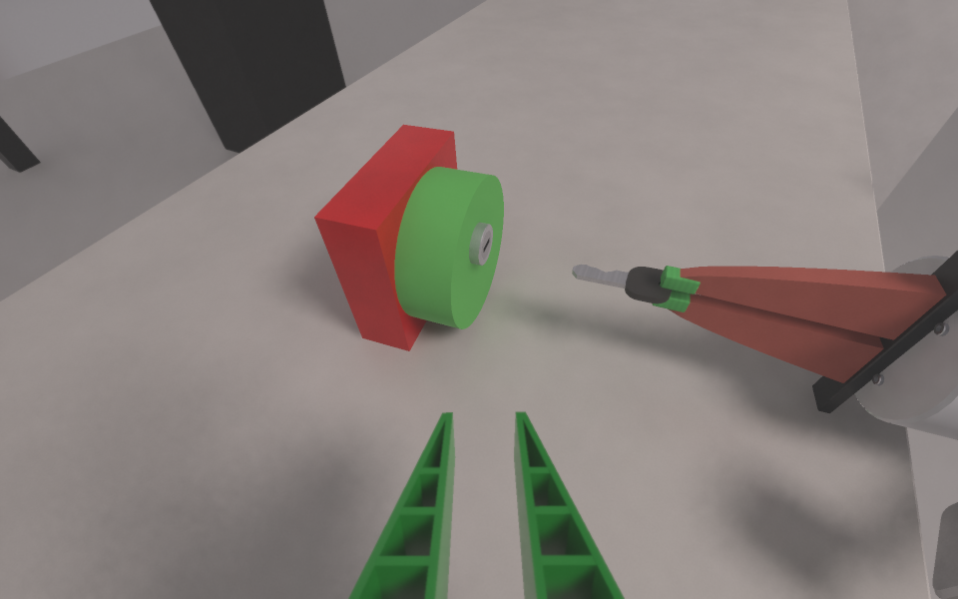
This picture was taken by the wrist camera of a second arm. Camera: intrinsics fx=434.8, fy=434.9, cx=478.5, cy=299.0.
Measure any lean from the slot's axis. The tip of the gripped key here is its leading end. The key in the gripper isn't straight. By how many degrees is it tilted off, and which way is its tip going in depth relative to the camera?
6°, tip away from the camera
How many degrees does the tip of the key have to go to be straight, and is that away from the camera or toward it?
6°, toward the camera
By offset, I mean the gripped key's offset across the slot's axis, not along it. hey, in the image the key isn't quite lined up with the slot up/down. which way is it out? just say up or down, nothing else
down
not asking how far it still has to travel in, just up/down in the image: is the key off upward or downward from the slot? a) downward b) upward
a
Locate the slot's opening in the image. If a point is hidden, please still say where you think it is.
[486, 245]
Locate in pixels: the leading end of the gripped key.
[572, 269]
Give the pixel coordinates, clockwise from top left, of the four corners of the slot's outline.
[489, 237], [489, 241], [483, 252], [483, 248]
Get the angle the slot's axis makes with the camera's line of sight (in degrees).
75°
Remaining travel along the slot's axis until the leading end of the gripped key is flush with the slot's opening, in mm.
45.2 mm
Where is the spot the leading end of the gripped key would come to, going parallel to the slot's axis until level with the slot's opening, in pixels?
[485, 251]
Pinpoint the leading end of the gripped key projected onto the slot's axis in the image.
[574, 263]
